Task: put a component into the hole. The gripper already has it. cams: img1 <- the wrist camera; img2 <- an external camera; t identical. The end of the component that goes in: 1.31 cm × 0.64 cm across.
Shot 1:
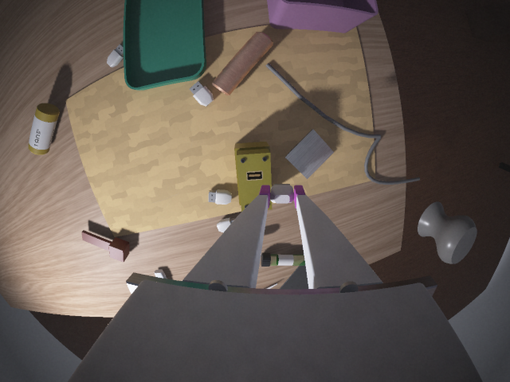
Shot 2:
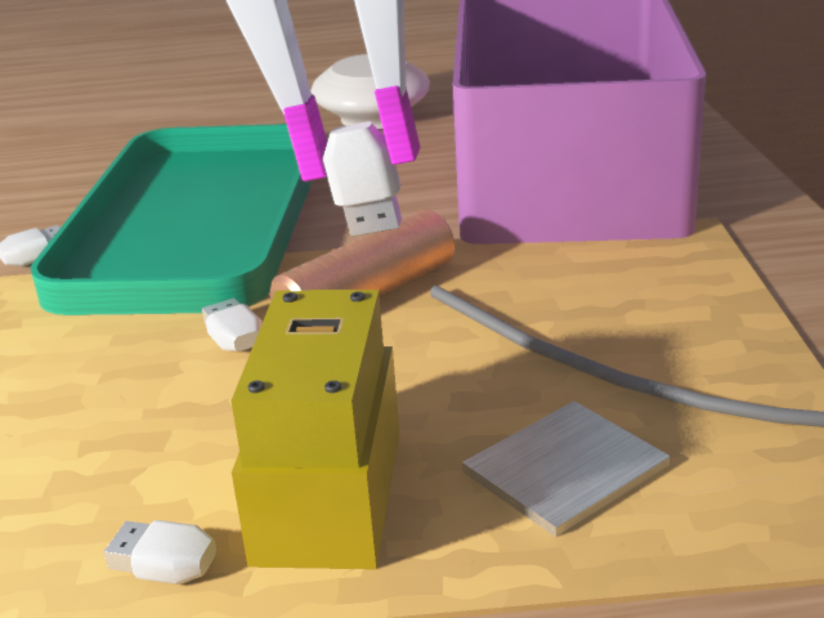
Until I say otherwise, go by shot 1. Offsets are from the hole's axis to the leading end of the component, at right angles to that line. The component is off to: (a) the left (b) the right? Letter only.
b
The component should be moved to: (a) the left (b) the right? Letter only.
a
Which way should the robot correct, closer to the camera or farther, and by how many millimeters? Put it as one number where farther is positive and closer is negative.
-7.7 mm
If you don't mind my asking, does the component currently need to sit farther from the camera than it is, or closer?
closer
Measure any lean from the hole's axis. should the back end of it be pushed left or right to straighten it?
right
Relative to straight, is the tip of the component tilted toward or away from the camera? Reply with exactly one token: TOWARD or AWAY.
AWAY
